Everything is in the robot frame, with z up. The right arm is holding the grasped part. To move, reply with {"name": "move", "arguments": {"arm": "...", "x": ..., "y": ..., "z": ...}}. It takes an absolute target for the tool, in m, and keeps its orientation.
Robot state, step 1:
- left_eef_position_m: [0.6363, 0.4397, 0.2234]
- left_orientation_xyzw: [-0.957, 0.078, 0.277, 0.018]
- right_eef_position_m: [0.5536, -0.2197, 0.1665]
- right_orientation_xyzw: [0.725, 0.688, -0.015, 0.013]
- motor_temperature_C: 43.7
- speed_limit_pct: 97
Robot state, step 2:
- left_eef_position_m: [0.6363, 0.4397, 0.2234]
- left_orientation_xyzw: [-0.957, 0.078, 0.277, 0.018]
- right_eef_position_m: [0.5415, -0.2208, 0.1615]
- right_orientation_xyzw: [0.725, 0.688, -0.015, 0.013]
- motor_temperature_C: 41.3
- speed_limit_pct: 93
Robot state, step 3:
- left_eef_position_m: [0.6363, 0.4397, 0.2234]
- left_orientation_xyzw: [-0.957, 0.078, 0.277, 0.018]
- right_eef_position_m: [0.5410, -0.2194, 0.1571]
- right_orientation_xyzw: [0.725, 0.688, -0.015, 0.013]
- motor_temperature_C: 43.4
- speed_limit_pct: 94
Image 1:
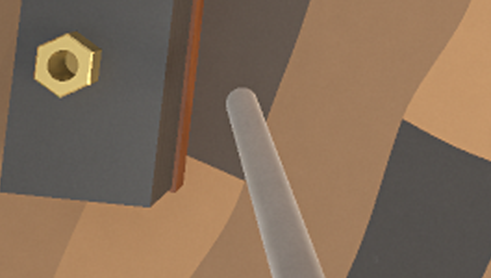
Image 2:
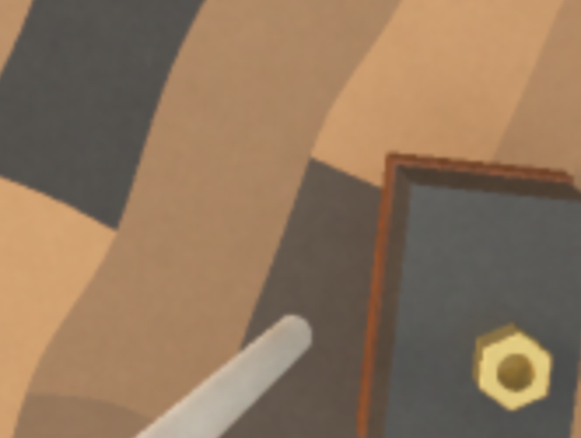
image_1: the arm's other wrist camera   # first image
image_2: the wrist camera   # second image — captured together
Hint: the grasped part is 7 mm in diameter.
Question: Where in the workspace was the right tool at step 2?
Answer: [0.5415, -0.2208, 0.1615]
